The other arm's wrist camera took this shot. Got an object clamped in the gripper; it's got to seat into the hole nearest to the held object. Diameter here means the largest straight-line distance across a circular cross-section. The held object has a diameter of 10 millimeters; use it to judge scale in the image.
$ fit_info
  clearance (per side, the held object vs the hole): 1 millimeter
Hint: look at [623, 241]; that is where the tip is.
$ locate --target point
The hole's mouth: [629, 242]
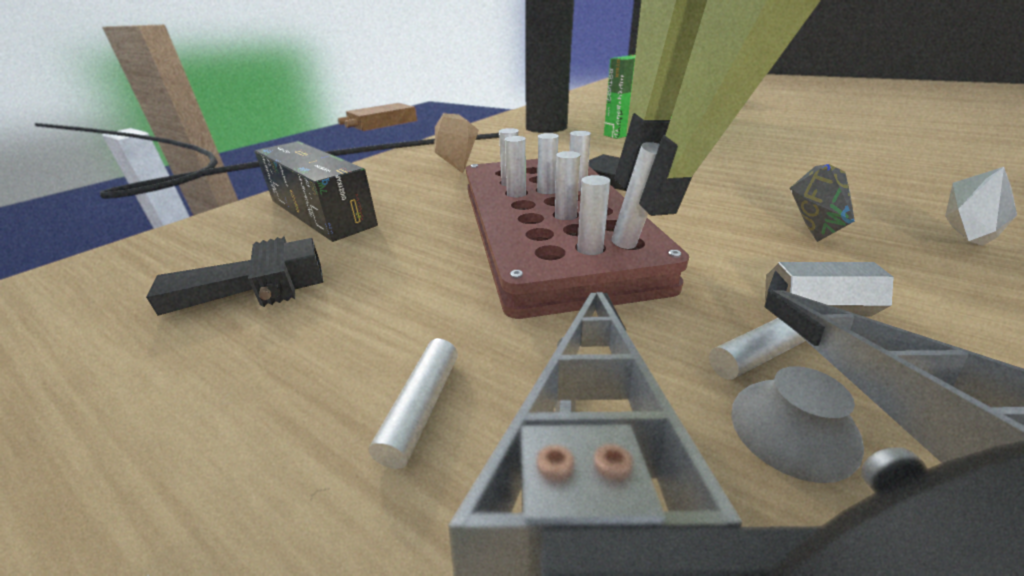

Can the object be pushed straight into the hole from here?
Not yet. Tilt the object's top 10° to the left and 5° away from the viewer, pivoting on its tip. Shift the object 0.0022 m to the right and 0.0014 m away from the viewer. Then push it straight in.
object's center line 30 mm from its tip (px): [648, 171]
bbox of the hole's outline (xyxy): [614, 235, 645, 249]
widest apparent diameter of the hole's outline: 31 px
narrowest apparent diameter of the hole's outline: 14 px
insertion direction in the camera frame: [0.03, 0.83, 0.55]
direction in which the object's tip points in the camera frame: [-0.11, 0.74, 0.66]
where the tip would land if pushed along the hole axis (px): [623, 243]
